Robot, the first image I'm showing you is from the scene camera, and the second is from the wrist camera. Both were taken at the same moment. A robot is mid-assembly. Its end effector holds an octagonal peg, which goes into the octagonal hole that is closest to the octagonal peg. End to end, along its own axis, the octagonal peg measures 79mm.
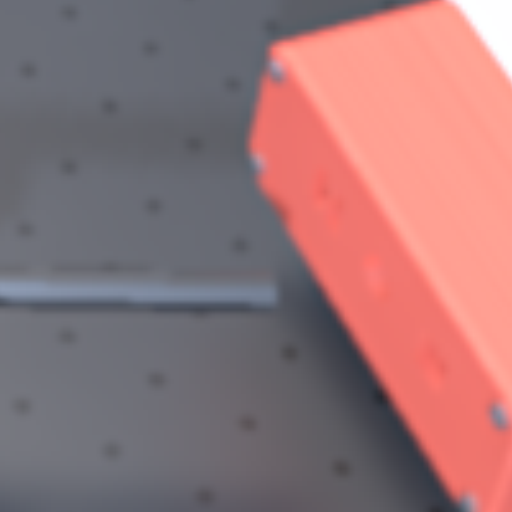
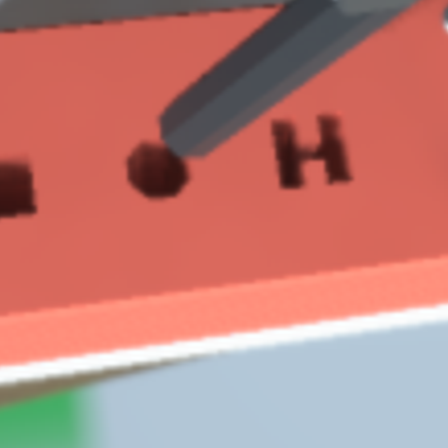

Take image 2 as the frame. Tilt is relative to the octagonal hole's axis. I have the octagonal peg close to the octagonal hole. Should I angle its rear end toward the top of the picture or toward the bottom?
Bottom

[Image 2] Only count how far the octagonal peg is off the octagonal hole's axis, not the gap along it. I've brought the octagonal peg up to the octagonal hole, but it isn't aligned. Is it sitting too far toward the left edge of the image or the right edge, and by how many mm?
The right edge, 3 mm

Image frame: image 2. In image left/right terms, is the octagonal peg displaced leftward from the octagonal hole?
No

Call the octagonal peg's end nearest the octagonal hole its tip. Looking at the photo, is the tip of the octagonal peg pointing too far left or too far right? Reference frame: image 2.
It's pointing too far left.

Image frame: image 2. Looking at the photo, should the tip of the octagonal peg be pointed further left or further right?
It should be pointed further right.
